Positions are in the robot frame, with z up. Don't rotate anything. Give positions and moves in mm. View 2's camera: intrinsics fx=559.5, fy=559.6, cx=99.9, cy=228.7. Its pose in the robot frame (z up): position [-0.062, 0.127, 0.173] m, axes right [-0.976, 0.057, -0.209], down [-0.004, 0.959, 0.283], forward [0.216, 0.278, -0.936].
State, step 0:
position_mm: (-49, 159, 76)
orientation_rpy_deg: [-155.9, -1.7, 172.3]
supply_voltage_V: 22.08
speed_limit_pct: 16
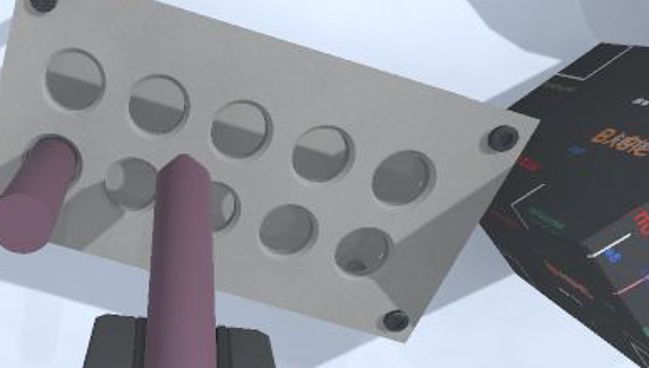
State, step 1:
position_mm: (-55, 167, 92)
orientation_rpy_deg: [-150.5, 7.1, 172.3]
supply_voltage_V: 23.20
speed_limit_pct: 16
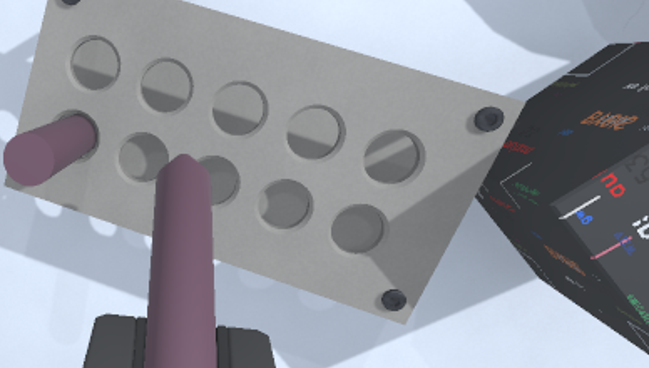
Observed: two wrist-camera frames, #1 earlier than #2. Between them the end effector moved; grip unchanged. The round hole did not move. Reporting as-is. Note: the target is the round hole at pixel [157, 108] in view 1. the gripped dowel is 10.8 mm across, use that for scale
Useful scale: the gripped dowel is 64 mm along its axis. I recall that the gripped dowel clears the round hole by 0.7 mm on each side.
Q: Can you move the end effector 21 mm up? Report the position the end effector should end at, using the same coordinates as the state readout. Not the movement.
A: (-55, 167, 113)
